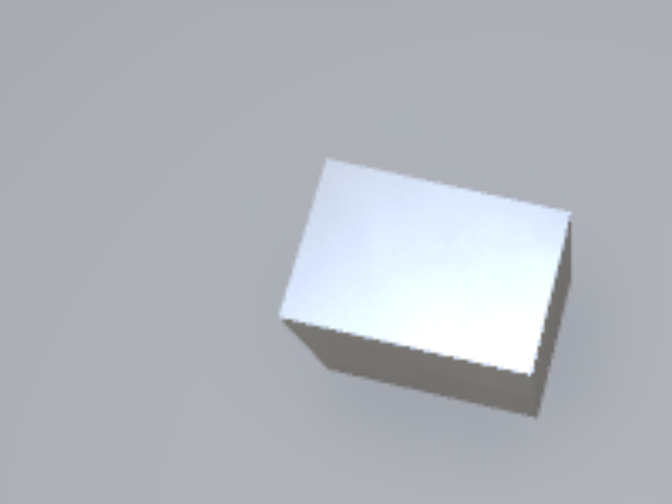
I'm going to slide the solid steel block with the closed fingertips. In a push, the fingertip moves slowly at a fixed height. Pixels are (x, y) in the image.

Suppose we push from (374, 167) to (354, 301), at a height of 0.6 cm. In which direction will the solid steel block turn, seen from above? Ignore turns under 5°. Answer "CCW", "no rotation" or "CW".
CCW
